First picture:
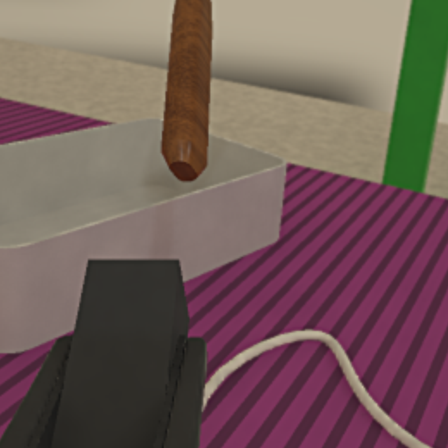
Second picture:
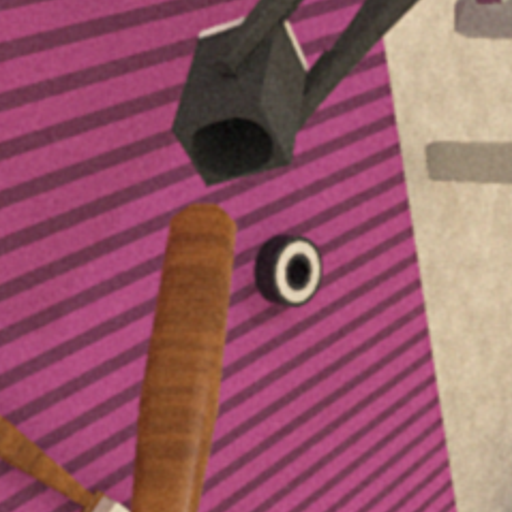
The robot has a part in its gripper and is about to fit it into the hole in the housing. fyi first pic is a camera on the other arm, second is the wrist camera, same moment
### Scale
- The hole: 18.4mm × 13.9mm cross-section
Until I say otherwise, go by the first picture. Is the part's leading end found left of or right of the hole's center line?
right

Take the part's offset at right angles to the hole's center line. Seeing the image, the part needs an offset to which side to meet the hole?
The left

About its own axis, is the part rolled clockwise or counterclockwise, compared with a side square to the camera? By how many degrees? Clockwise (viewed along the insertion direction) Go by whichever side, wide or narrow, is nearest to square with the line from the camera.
clockwise, 29°

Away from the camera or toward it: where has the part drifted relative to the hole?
Toward it

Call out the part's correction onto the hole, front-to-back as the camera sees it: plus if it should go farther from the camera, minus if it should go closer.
+3 mm

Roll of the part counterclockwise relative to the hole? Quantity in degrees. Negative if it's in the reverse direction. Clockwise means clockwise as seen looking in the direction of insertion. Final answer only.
-21

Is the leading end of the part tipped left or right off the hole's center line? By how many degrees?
right, 2°

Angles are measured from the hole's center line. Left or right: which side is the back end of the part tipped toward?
Left
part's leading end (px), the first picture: (183, 171)
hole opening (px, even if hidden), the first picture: (142, 289)
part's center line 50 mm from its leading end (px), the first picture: (193, 15)
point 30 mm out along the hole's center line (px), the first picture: (158, 171)
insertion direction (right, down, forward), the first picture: [0.00, 0.78, -0.63]
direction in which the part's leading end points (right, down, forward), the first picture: [0.03, 0.82, -0.57]
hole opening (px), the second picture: (231, 147)
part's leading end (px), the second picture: (205, 213)
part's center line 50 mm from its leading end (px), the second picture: (176, 424)
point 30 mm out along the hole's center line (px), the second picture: (209, 242)
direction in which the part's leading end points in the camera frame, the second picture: [-0.01, -0.79, 0.61]
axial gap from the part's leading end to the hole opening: 28 mm
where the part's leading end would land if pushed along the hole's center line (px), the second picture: (226, 124)
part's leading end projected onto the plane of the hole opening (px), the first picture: (171, 284)
